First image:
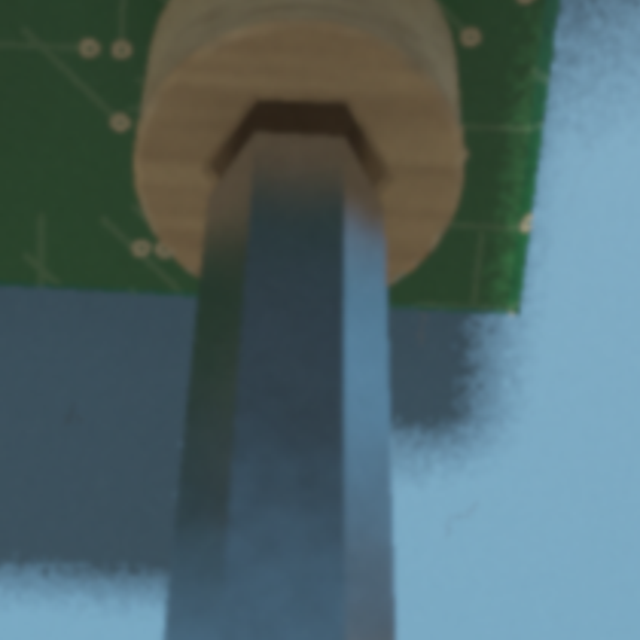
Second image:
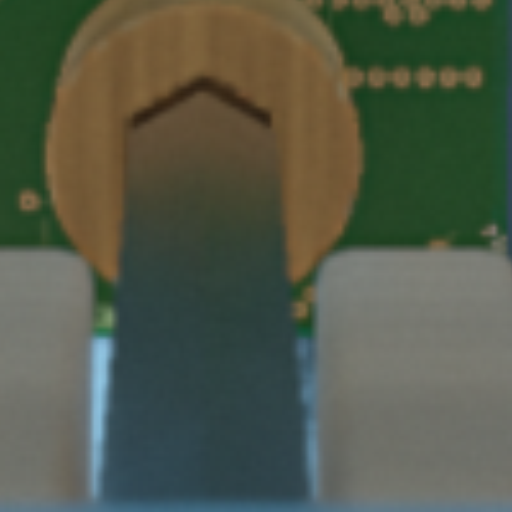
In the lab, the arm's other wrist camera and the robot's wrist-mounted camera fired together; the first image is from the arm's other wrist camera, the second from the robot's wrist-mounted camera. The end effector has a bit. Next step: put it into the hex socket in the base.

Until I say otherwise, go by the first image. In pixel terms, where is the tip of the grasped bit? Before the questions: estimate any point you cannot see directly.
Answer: [295, 197]
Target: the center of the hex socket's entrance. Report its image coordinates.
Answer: [297, 172]
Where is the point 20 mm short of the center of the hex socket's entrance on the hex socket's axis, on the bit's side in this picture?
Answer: [290, 369]
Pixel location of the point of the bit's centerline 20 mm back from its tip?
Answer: [288, 401]
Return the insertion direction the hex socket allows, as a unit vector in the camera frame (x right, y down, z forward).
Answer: [0.09, -0.53, 0.84]
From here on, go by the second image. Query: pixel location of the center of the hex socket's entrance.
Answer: [203, 159]
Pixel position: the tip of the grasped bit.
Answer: [202, 170]
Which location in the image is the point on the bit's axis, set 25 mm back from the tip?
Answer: [203, 300]
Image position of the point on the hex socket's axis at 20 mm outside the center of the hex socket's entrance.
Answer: [203, 256]
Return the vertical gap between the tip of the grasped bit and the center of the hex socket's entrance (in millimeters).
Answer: 2.8
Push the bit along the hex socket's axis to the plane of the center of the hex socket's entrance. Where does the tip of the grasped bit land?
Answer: [202, 158]
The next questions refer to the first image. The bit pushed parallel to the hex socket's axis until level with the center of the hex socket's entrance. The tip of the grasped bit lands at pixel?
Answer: [296, 173]
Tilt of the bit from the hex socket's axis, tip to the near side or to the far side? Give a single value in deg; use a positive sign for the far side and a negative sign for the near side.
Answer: 0.1
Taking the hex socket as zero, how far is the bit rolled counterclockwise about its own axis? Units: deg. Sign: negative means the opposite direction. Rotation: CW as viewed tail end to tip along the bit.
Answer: 0.0
